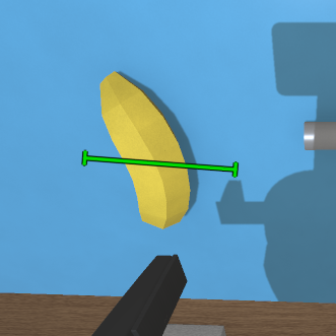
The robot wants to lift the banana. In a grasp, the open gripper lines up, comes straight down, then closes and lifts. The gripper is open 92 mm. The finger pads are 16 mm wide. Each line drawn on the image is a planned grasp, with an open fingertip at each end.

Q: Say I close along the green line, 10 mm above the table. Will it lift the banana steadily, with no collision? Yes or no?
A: Yes
